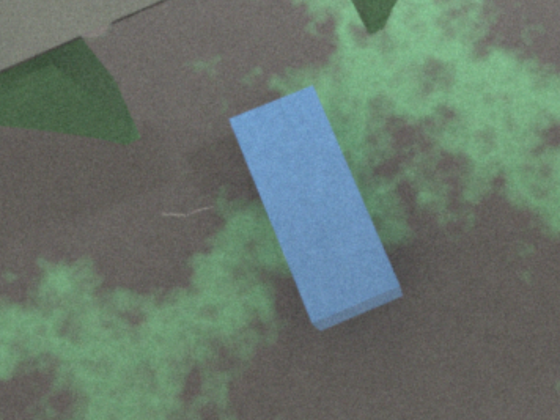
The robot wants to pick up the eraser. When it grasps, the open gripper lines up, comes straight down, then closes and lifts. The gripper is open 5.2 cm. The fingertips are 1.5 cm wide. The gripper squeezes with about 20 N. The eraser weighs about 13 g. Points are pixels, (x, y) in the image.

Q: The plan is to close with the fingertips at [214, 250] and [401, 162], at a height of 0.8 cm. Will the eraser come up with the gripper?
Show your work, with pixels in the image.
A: Way in: clear.
The fingers overlap it by 0.5 cm from their tips.
Width at the pads: 2.2 cm
Once gripped, the pads press on it head-on.
Weight: about 13 g
Center of mass: [316, 208], 0.1 cm horizontally from the middle of where it's gripped
The pads can hold that.
Answer: Yes.
